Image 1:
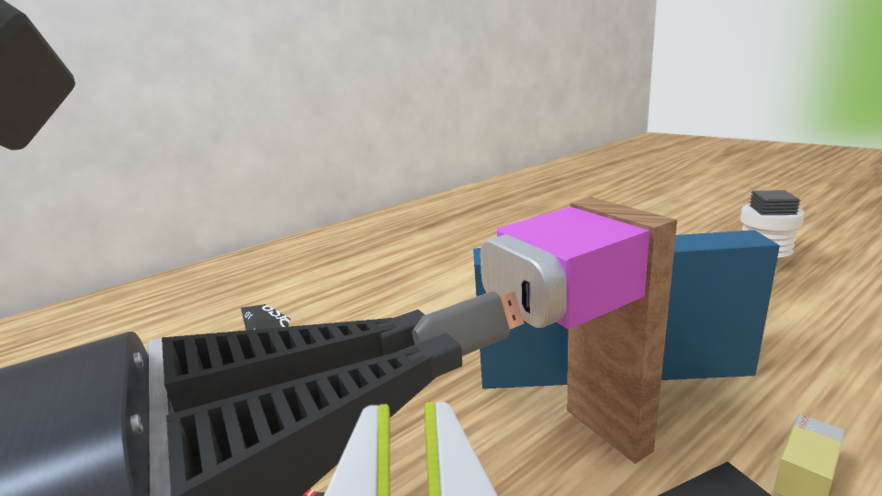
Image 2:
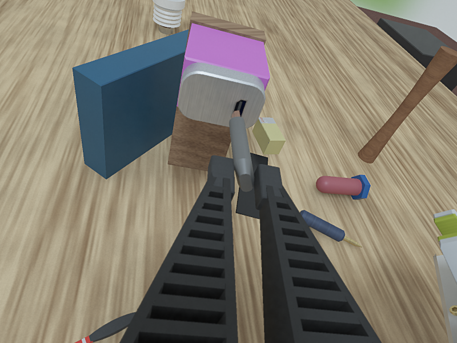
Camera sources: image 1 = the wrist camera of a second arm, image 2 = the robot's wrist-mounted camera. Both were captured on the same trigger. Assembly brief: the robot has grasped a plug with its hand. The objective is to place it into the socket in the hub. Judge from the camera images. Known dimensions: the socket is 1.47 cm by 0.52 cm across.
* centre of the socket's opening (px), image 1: (525, 296)
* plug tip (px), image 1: (516, 307)
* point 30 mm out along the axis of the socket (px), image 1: (465, 318)
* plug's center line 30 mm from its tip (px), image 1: (457, 330)
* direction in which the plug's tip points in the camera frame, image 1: [0.84, -0.24, 0.49]
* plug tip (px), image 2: (237, 121)
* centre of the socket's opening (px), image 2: (238, 110)
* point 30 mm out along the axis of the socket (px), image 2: (239, 145)
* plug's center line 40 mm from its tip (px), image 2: (244, 170)
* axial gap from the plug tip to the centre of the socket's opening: 5.1 mm
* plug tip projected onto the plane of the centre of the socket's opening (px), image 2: (236, 115)
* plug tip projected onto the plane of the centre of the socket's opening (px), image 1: (526, 303)

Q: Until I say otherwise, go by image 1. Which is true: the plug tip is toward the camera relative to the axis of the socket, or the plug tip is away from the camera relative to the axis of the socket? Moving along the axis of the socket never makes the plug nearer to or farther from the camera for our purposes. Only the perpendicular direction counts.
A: away

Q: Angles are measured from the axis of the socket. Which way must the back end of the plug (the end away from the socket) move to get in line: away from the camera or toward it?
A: Away from the camera

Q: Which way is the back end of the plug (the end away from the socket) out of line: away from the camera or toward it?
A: Toward it

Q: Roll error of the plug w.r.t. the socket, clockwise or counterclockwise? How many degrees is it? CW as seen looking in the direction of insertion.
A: counterclockwise, 25°

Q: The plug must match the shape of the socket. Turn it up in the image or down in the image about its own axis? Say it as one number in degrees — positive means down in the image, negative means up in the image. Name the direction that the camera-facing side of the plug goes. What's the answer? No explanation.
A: 25
